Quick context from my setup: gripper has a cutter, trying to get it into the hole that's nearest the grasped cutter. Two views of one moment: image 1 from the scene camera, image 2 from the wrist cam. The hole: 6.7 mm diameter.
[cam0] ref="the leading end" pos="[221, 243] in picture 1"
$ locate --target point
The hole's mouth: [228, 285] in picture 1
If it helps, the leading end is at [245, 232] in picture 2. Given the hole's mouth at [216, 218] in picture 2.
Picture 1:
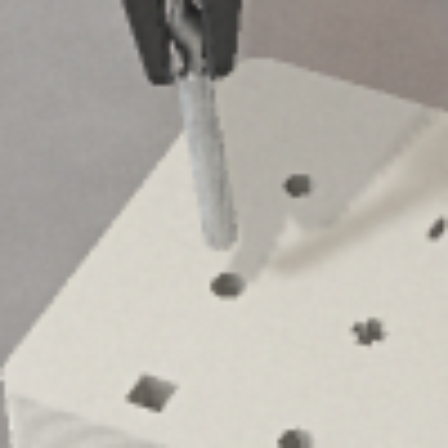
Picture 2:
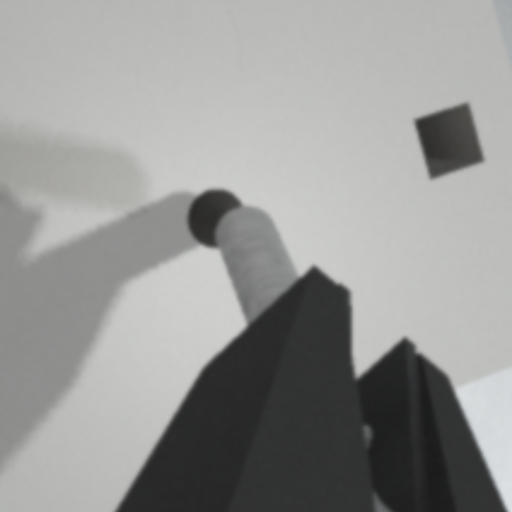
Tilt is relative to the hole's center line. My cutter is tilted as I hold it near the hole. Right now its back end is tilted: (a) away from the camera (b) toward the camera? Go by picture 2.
b
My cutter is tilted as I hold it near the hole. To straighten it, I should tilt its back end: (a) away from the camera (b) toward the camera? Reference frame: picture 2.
a
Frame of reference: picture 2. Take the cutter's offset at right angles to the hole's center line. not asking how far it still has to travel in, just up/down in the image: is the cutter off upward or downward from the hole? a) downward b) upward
a
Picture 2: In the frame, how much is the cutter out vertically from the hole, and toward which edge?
1 mm, toward the bottom edge
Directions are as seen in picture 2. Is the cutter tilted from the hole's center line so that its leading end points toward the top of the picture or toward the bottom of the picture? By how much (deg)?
18 deg up
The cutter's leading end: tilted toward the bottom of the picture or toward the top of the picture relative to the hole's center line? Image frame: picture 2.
Up
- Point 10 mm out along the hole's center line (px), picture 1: [225, 246]
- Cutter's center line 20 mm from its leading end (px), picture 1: [205, 144]
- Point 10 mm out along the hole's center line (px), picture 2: [245, 223]
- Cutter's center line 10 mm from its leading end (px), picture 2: [260, 267]
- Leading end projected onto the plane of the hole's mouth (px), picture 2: [216, 227]
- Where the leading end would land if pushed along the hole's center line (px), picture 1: [225, 282]
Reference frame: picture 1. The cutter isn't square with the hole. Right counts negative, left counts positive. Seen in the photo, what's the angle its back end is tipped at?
4°
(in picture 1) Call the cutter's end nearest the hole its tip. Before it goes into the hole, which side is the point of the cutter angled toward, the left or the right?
It's angled toward the right.
